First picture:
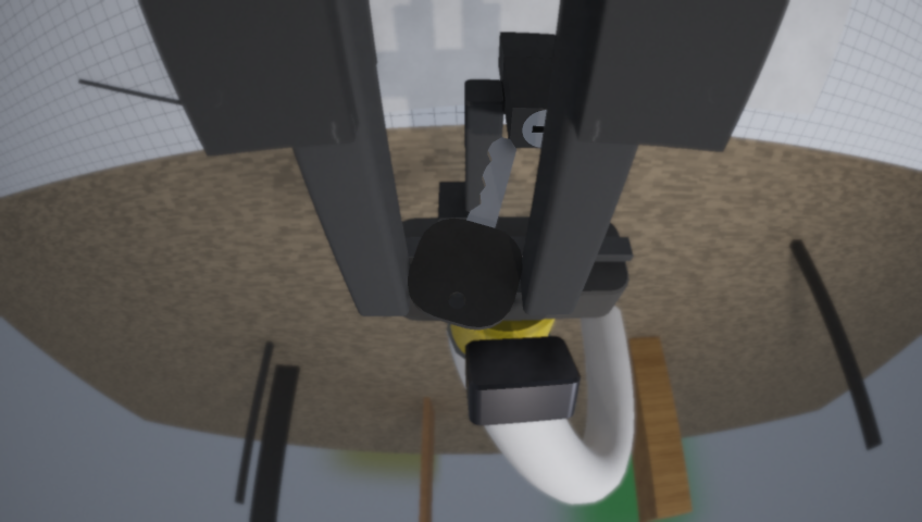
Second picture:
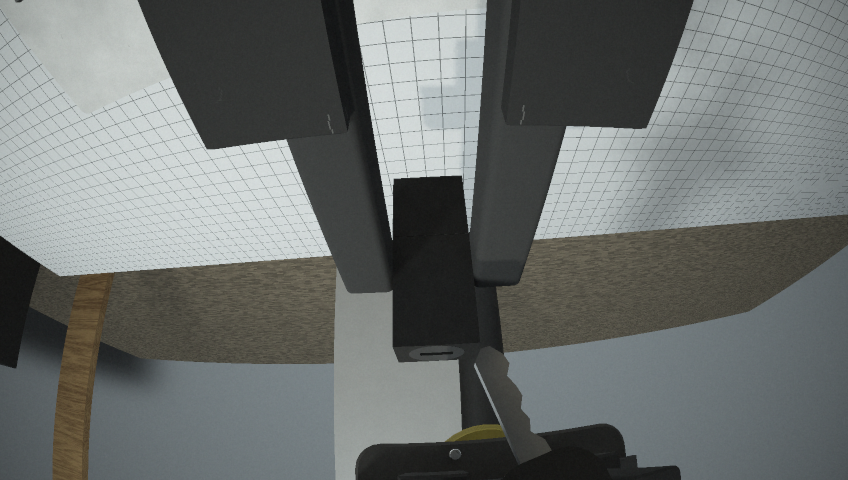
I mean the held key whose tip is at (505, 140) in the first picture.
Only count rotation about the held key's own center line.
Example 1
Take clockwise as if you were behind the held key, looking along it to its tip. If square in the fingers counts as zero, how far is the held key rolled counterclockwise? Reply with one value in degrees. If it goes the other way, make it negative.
-4
